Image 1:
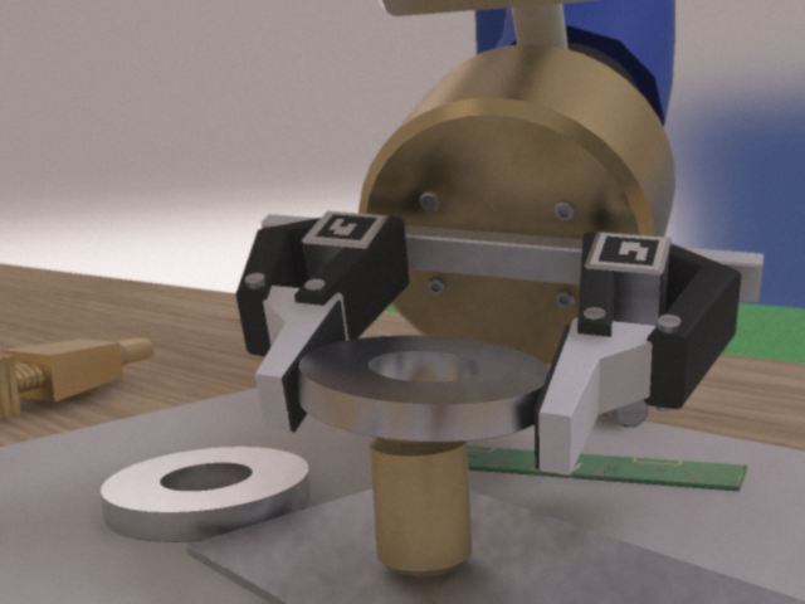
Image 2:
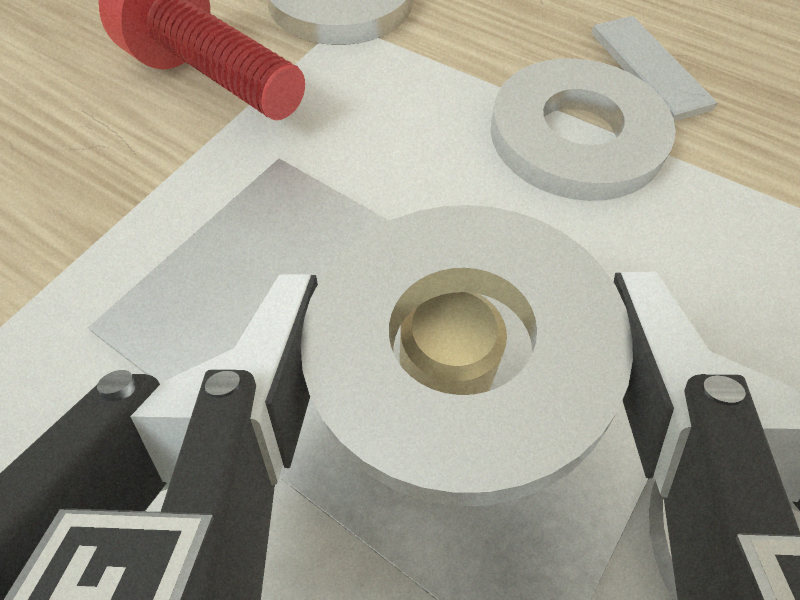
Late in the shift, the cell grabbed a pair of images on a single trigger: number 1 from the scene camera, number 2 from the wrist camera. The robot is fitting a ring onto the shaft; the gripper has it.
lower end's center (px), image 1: (423, 400)
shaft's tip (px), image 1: (417, 431)
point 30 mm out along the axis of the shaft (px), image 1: (409, 282)
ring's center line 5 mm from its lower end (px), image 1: (424, 376)
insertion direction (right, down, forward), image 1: [0.06, 0.99, 0.15]
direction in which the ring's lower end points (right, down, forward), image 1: [-0.03, 0.98, 0.21]
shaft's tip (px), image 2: (454, 326)
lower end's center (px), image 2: (461, 349)
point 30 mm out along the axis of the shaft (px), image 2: (475, 220)
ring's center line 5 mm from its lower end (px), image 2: (461, 334)
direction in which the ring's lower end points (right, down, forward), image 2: [0.09, 0.55, 0.83]
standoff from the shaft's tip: 4.8 mm
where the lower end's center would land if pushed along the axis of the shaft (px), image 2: (459, 361)
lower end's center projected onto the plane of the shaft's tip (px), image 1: (424, 422)

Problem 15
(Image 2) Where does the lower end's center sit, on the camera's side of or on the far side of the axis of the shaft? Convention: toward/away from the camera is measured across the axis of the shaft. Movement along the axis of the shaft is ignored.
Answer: camera's side

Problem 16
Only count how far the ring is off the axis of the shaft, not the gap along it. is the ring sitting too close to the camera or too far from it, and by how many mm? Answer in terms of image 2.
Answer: too close to the camera, 6.6 mm

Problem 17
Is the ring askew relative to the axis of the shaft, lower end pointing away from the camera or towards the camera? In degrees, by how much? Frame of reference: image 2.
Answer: towards, 0.8°

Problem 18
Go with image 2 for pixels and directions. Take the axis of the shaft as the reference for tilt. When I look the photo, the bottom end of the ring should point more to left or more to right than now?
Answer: left

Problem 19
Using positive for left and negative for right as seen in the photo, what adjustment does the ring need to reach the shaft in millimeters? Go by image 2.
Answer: +2.0 mm

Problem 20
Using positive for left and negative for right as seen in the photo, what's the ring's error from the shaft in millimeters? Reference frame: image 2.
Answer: -2.0 mm
